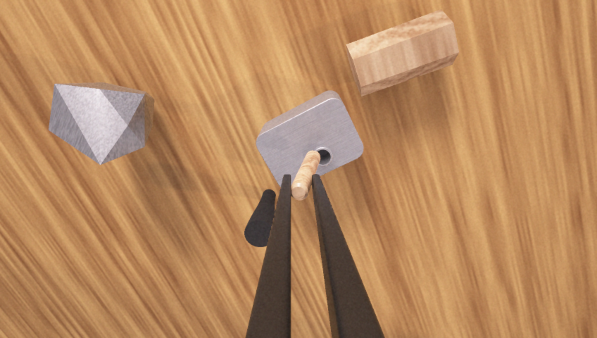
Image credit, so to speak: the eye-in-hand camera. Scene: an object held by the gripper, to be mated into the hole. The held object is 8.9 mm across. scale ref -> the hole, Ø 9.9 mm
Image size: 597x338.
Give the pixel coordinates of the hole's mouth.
(322, 157)
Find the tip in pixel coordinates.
(313, 156)
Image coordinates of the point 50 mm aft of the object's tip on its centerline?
(299, 190)
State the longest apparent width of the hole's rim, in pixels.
16 px
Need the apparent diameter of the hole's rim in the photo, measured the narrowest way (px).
15 px
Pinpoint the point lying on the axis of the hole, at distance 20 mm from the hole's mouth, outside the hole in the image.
(324, 168)
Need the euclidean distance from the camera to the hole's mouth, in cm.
22.2 cm
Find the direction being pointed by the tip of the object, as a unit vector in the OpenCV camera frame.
[0.17, -0.35, 0.92]
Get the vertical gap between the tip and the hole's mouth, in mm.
8 mm
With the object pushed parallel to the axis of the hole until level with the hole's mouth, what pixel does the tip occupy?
(313, 152)
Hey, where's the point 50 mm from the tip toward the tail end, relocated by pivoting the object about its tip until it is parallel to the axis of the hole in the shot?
(314, 190)
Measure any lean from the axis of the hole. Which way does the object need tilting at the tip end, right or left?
Left
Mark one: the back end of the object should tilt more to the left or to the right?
right
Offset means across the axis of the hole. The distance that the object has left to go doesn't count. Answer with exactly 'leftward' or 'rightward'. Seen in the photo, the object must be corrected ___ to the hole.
rightward
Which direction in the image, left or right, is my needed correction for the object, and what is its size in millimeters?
Right, 6 mm
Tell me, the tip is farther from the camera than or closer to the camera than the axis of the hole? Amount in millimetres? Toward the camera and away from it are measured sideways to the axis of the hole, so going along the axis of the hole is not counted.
closer, 3 mm
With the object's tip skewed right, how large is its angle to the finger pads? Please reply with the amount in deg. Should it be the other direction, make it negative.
11
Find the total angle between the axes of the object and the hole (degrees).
8°
